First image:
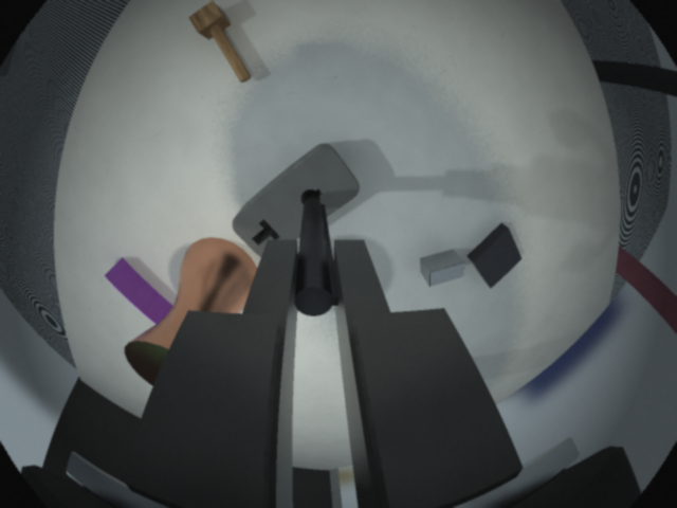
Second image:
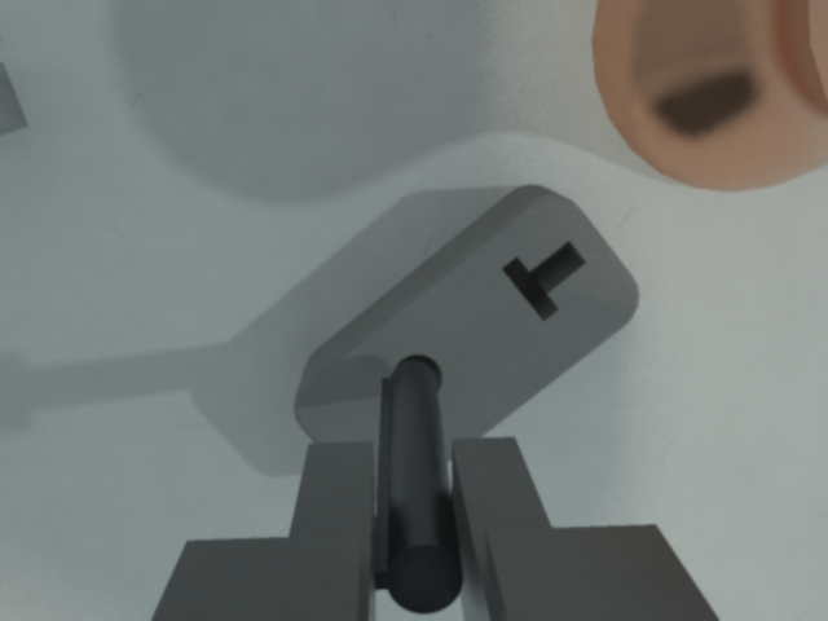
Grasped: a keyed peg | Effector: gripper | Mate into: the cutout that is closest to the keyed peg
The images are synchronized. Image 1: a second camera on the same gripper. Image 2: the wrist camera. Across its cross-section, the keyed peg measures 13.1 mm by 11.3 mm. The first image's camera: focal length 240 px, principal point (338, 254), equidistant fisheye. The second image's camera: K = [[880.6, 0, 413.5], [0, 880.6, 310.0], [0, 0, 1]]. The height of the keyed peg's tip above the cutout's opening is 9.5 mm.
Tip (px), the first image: (312, 206)
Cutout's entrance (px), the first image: (310, 198)
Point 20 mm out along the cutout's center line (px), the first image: (309, 209)
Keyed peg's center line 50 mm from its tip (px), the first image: (312, 242)
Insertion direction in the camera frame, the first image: [-0.08, -0.51, 0.86]
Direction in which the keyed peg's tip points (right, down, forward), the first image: [-0.10, -0.49, 0.87]
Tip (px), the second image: (412, 382)
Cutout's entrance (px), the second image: (417, 378)
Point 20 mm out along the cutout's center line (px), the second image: (420, 404)
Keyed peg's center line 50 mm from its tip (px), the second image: (417, 468)
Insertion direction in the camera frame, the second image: [-0.03, -0.22, 0.98]
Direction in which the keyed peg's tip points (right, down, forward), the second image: [-0.02, -0.24, 0.97]
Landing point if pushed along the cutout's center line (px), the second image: (411, 371)
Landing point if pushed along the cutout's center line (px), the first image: (312, 201)
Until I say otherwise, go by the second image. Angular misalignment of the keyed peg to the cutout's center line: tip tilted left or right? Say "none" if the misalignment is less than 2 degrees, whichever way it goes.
none
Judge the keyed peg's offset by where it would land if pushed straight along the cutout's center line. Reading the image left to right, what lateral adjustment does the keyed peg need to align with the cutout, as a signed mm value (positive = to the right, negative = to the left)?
+1.3 mm
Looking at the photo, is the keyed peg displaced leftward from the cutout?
Yes
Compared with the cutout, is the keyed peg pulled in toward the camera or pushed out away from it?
Pulled in
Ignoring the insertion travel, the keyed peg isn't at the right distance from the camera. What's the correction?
Move it farther from the camera.
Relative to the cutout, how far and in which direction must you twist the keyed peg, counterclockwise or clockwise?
Twist it 38.1° counterclockwise.
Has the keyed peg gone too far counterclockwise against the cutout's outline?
No
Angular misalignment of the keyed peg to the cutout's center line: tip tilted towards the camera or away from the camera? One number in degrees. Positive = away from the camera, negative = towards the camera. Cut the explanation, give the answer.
-1.2
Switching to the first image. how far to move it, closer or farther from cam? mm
closer, 1.9 mm
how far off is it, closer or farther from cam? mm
farther, 1.9 mm
